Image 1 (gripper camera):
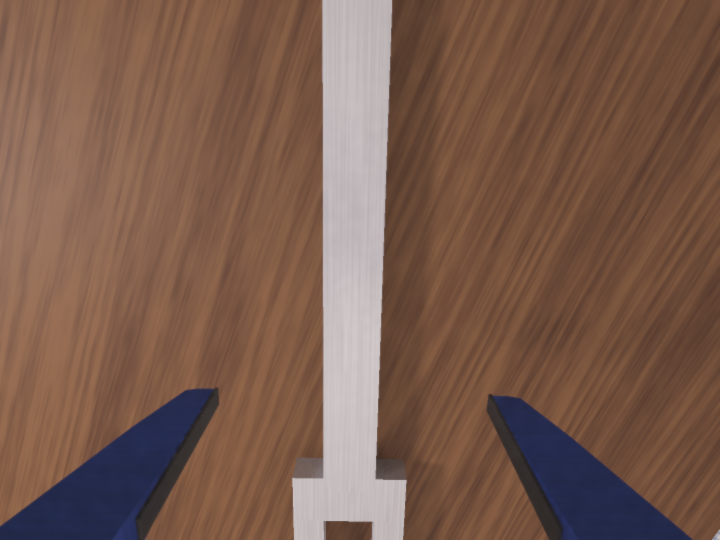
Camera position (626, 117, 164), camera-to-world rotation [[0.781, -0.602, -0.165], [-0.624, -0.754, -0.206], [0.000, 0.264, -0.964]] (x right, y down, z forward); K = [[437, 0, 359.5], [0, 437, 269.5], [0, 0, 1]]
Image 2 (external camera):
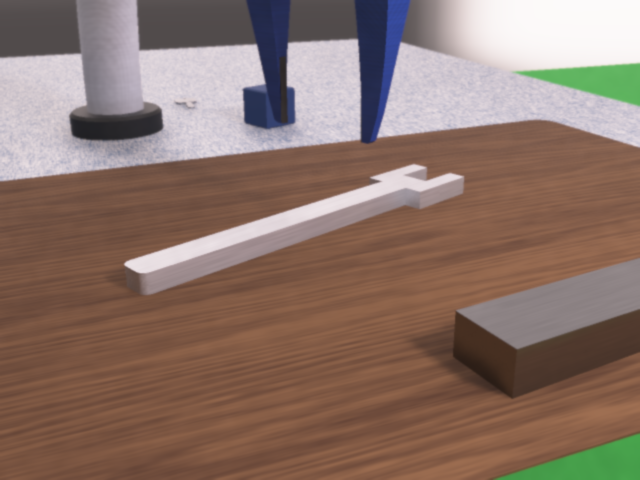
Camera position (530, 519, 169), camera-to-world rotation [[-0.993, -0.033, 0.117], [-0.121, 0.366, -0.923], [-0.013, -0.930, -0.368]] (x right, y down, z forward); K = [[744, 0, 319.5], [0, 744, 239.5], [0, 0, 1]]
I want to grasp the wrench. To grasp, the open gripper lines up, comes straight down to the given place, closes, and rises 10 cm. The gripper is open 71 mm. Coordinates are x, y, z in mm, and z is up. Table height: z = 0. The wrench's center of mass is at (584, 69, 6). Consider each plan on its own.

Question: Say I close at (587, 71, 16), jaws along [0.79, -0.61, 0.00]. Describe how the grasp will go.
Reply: The fingers miss it, and close on air.

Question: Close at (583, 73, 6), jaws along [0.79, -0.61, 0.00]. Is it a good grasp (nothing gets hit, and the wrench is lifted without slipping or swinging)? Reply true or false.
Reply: true

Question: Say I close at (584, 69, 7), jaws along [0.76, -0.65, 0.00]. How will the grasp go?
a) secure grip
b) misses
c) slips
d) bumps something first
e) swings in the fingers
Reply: a

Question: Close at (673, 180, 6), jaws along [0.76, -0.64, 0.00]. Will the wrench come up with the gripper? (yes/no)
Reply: no

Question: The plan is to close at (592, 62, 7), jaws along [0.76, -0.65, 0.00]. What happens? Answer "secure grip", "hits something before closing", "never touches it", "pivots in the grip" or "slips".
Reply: secure grip

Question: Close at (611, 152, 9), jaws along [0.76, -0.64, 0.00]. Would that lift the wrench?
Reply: No.
